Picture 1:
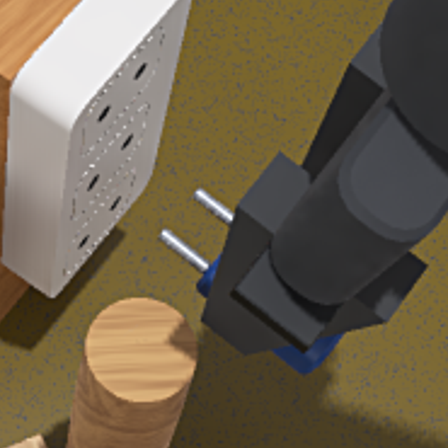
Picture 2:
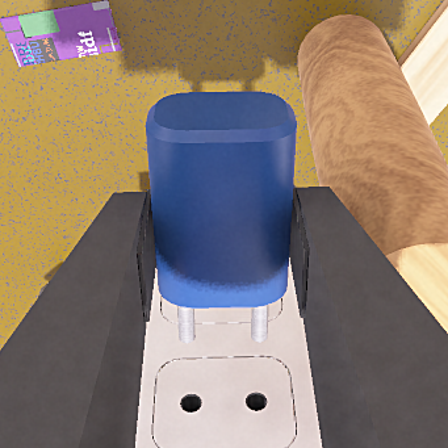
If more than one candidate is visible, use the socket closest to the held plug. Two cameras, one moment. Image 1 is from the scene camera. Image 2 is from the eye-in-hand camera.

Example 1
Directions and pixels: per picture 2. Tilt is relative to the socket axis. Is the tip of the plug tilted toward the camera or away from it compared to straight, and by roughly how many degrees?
Toward the camera, 9°

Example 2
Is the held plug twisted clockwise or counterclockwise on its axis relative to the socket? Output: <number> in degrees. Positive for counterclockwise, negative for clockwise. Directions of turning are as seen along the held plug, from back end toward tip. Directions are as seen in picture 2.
0

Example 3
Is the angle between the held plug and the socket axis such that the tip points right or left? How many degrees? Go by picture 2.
Left, 1 deg

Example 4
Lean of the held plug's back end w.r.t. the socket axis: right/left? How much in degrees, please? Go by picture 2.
Right, 1 deg

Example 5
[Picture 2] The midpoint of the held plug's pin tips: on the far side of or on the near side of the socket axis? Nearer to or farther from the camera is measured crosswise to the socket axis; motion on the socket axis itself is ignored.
Far side
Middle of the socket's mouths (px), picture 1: (110, 162)
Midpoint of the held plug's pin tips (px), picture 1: (178, 212)
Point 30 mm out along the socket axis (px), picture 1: (185, 213)
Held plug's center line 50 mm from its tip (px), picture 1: (301, 309)
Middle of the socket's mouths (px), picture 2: (223, 402)
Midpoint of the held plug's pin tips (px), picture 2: (223, 338)
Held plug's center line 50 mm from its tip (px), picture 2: (221, 170)
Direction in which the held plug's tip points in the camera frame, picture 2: [0.02, 0.84, 0.55]
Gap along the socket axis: 27.8 mm
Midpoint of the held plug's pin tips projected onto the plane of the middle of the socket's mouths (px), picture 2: (225, 398)
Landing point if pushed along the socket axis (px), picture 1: (109, 165)

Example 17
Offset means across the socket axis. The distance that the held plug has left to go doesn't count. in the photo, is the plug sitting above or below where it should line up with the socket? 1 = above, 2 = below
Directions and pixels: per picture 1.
2

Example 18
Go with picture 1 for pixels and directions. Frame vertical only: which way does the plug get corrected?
Toward the top
